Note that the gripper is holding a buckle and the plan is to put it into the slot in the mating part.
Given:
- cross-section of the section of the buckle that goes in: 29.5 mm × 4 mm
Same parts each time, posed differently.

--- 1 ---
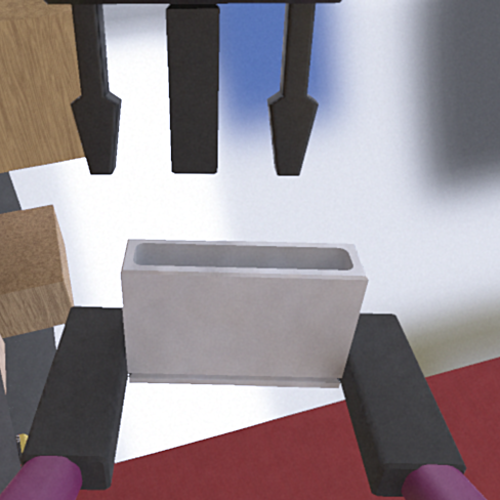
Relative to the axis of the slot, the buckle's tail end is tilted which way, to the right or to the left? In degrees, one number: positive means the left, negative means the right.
+2

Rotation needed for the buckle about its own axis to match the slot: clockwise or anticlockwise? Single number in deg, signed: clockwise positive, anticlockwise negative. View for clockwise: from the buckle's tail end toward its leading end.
-1

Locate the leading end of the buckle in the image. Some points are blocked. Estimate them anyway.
(194, 170)

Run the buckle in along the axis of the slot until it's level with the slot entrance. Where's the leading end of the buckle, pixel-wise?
(193, 253)

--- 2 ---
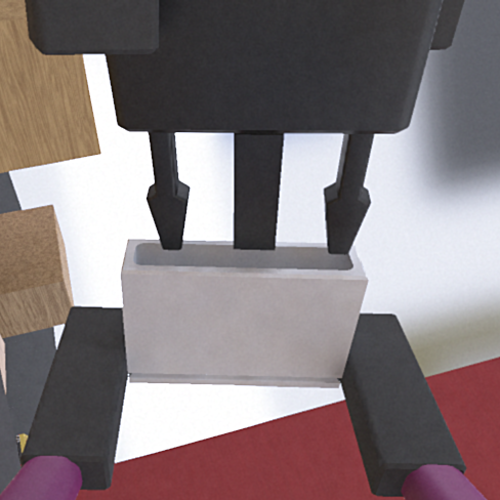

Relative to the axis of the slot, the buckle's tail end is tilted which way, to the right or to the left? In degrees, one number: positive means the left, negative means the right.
+3

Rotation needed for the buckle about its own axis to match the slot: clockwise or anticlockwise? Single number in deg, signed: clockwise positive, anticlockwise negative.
-4

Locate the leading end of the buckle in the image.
(254, 242)

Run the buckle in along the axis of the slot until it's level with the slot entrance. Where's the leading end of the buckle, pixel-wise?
(253, 249)

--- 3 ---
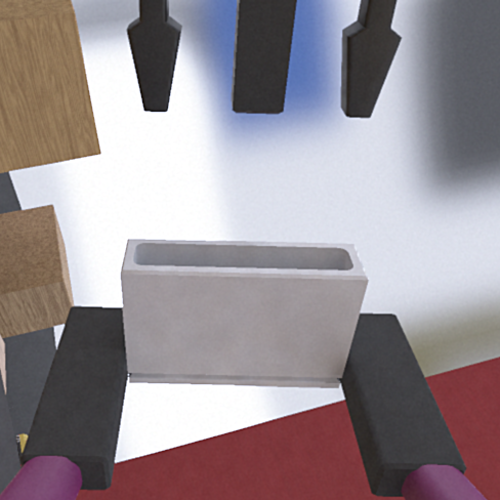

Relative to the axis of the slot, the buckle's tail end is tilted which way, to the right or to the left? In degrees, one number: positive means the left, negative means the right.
0

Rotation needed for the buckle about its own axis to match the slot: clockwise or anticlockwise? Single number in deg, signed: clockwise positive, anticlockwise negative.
0

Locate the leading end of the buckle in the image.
(256, 109)

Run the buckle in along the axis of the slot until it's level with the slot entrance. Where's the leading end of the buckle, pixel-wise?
(242, 256)

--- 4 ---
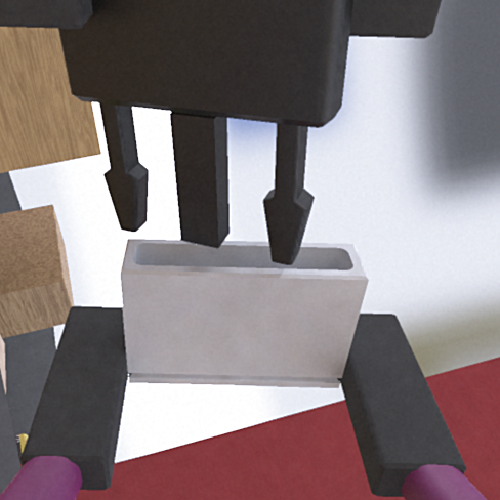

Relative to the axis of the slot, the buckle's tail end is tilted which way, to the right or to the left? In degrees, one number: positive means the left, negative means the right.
+4

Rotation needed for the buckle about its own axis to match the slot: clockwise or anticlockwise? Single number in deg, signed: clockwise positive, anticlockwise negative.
-24

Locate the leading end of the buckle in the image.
(205, 239)

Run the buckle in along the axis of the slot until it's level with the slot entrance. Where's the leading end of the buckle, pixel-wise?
(205, 250)

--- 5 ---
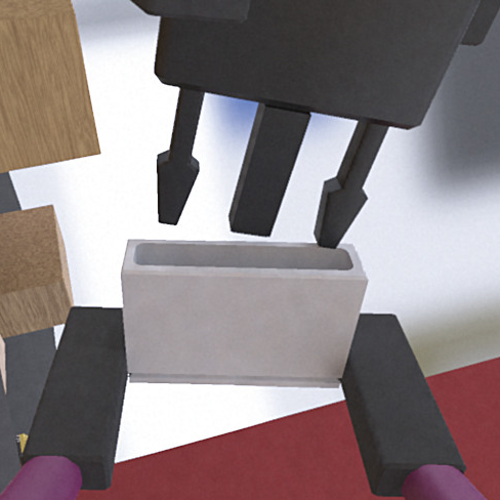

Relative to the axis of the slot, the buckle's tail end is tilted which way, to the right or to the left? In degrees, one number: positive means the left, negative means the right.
-10

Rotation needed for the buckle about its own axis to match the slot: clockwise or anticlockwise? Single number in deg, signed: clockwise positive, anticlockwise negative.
+3

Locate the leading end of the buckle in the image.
(248, 229)

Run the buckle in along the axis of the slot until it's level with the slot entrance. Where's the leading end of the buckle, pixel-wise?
(246, 243)
